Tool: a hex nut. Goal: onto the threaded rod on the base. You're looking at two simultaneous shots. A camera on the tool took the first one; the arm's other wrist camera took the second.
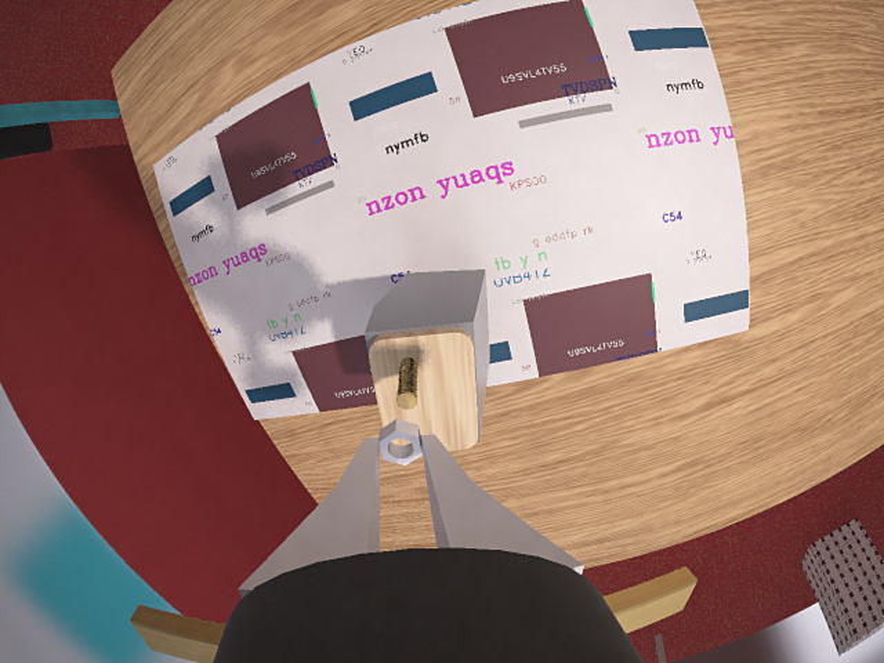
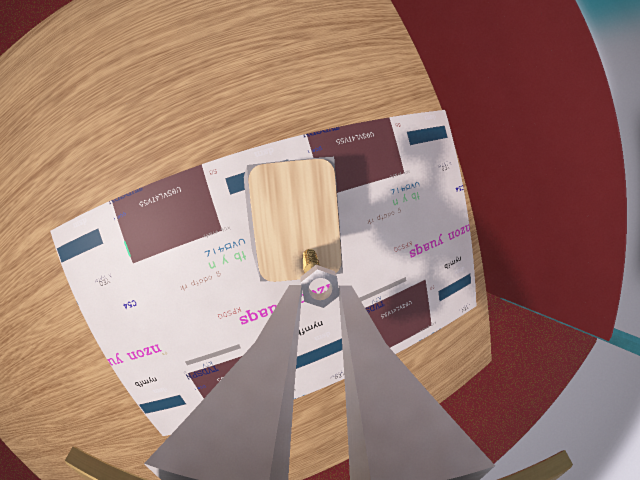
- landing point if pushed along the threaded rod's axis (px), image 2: x=315, y=268
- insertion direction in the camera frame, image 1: [-0.05, -0.38, 0.92]
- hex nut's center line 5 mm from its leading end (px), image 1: x=400, y=443

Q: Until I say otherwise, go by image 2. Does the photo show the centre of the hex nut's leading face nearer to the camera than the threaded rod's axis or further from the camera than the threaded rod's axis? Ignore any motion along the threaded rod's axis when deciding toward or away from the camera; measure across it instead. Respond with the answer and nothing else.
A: nearer

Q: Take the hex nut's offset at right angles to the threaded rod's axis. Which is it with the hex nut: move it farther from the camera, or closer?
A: Move it farther from the camera, 0.9 mm.
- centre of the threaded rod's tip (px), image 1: x=406, y=401

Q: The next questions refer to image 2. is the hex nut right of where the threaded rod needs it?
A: yes

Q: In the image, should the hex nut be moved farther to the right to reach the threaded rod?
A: No
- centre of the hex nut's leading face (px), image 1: x=401, y=435
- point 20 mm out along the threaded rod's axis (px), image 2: x=314, y=282
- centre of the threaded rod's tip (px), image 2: x=312, y=271
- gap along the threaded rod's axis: 24.7 mm
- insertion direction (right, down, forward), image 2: [-0.08, -0.17, 0.98]
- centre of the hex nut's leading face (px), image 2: x=319, y=283
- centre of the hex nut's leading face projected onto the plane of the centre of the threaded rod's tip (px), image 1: x=403, y=403
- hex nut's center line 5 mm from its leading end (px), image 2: x=319, y=286

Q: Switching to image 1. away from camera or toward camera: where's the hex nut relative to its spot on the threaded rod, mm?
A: away from camera, 1.4 mm

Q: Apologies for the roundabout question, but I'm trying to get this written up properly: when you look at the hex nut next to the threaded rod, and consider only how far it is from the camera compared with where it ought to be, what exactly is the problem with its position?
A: It's too far from the camera
